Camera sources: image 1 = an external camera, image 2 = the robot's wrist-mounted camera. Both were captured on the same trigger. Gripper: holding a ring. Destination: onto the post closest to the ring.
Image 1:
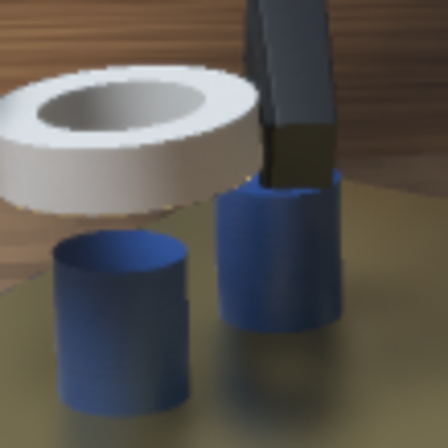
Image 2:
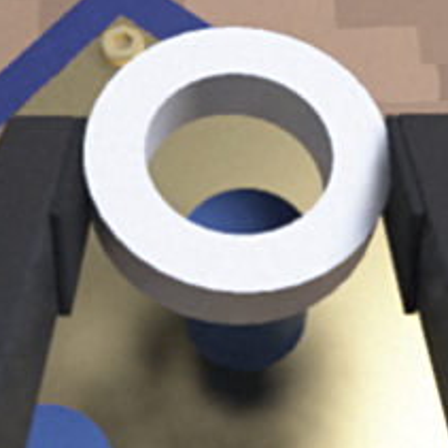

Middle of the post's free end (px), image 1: (119, 250)
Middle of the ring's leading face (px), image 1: (129, 172)
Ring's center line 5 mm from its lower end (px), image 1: (124, 135)
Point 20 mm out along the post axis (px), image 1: (113, 101)
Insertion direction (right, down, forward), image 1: [-0.03, 0.89, 0.46]
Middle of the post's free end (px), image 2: (246, 247)
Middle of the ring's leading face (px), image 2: (233, 190)
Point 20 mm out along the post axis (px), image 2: (246, 164)
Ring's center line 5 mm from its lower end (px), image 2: (236, 168)
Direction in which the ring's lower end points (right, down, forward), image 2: [-0.06, 0.51, 0.86]
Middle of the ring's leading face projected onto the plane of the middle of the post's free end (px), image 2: (233, 234)
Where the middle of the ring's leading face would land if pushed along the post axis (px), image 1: (132, 254)
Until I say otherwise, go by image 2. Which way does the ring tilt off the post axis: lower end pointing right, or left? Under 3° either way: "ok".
Left
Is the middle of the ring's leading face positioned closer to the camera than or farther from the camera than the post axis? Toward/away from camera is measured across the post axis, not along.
Farther
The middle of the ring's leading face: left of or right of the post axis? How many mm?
Left, 1.6 mm
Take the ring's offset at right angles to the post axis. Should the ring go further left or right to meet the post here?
right
